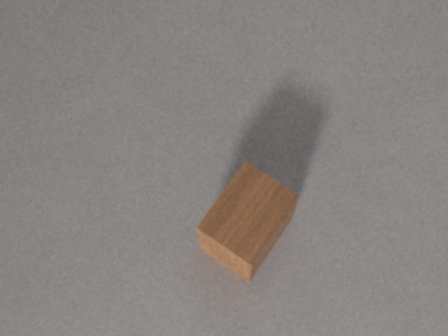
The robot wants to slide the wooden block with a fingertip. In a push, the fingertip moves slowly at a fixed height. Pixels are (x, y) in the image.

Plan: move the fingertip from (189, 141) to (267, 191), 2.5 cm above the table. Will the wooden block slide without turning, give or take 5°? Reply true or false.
false

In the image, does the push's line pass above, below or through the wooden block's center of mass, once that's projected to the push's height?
Above it

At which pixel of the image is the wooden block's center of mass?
(247, 222)

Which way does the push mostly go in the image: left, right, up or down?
right
